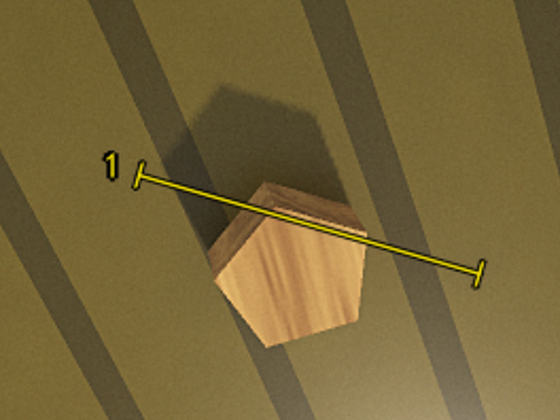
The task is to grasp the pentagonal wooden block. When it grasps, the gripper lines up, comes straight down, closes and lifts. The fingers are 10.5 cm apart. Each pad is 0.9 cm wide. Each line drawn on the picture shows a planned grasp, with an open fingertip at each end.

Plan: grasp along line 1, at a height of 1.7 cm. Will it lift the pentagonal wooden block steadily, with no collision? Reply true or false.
true
